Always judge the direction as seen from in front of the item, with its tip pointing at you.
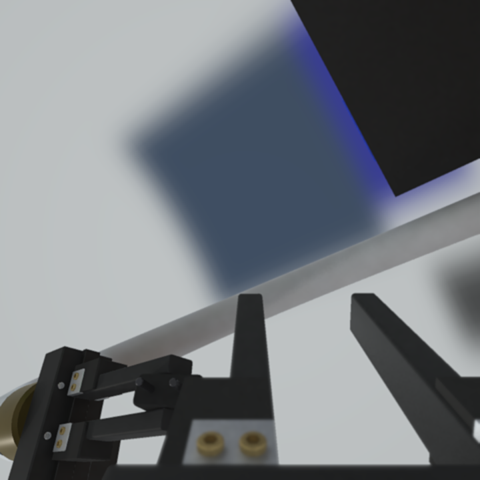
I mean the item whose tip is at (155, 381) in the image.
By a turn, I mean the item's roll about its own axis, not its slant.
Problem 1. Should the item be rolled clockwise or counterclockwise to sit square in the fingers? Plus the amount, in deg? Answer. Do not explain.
counterclockwise, 2.4°
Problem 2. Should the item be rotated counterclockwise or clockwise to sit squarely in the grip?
counterclockwise
